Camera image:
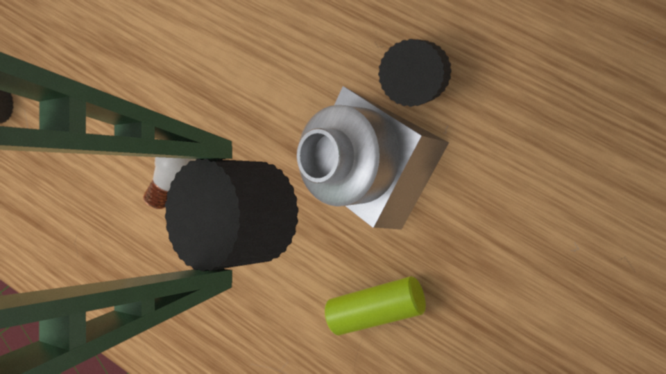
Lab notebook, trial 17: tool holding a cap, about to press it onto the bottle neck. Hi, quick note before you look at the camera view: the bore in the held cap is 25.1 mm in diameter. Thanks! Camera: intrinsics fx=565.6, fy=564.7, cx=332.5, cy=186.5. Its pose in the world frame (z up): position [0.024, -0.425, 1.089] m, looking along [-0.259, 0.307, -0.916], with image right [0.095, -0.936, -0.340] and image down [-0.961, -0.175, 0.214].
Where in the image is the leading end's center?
(259, 211)
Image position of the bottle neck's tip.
(317, 155)
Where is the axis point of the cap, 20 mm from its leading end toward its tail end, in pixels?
(205, 214)
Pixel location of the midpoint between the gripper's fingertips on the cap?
(220, 213)
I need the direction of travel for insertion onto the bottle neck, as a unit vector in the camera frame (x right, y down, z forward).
[0.60, -0.04, 0.80]
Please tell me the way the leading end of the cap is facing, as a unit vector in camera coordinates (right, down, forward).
[0.60, 0.00, 0.80]
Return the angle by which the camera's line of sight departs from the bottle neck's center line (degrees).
38 degrees
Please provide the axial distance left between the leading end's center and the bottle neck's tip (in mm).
79.2 mm
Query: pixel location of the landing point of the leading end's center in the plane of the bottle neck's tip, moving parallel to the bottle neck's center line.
(399, 196)
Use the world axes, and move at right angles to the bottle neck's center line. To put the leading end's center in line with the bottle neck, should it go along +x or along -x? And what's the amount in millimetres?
+x, 7.4 mm
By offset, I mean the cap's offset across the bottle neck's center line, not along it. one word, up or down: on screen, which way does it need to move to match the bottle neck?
up
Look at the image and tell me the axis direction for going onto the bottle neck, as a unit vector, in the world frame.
[-0.11, -0.31, -0.95]
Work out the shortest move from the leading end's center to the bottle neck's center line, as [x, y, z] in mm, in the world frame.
[7.4, 41.7, -14.4]
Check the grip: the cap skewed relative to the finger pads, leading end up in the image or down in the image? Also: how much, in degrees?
0 degrees
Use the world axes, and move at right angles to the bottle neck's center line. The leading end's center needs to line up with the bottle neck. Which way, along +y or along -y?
+y
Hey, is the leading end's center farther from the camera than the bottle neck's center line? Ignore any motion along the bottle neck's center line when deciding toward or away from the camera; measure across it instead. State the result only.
No
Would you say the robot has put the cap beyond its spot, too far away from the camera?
No
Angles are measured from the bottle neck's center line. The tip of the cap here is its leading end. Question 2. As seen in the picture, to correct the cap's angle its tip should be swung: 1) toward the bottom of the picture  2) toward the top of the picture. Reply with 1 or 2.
2
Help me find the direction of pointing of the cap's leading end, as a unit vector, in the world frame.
[-0.15, -0.31, -0.94]
